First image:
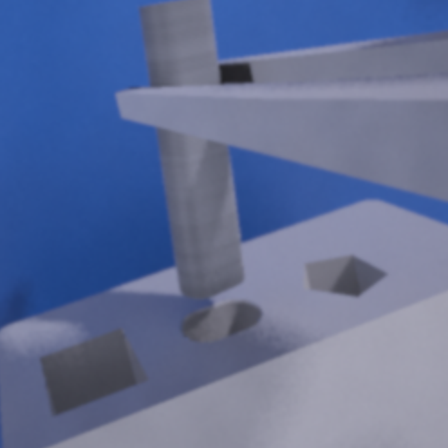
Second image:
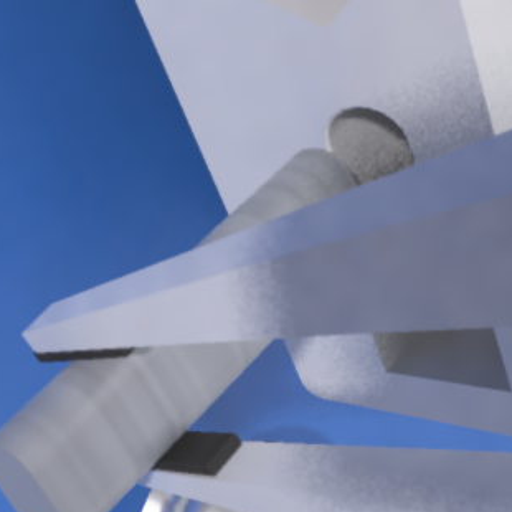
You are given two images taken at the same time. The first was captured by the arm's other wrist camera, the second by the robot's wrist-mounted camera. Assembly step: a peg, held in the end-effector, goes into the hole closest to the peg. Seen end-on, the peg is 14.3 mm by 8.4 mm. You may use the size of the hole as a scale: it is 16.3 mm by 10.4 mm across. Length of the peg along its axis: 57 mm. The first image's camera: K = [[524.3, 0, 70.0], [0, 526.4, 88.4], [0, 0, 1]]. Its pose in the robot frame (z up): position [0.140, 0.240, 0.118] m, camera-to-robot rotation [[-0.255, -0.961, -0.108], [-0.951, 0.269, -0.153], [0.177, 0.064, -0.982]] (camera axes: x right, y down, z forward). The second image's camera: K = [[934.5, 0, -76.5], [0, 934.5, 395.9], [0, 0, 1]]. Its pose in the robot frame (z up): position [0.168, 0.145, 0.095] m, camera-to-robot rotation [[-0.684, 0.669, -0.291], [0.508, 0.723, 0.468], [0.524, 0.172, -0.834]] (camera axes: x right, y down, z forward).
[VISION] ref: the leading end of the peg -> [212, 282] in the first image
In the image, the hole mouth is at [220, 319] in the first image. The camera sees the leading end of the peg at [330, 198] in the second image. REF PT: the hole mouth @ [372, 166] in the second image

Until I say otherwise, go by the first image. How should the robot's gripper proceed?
Tilt the peg's back end 6 degrees to the left, pivoting on its tip. Roll it 13 degrees clockwise, as seen from its back end. Shift the peg 1.3 mm toward the viewer. Then slide it straight in.
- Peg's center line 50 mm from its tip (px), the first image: [178, 37]
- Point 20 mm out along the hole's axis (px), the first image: [197, 227]
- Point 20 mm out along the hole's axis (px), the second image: [281, 266]
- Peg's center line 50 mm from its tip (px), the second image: [70, 454]
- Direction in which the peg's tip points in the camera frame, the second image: [0.70, -0.61, 0.37]
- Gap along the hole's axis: 7.4 mm
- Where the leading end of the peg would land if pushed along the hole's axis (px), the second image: [363, 162]
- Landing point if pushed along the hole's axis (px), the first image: [220, 315]
